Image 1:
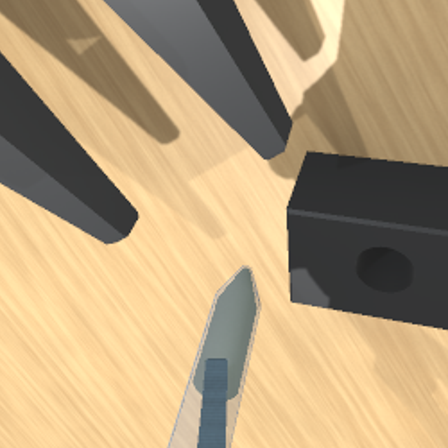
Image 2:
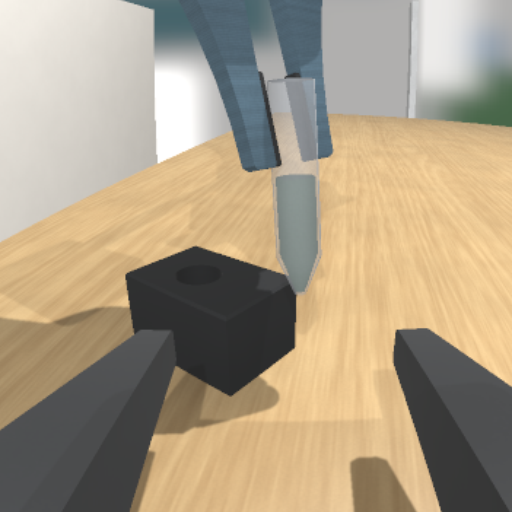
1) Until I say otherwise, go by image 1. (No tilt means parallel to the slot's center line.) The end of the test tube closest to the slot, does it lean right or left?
It leans left.

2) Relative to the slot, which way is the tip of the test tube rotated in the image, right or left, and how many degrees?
Left, 6 degrees

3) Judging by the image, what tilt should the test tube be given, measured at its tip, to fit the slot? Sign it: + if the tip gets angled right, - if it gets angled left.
6°

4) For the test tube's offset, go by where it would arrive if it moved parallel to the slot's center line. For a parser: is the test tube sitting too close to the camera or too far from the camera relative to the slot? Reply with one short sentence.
It is too far from the camera.

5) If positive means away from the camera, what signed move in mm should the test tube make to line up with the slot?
-10.6 mm

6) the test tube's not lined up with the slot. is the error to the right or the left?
to the left
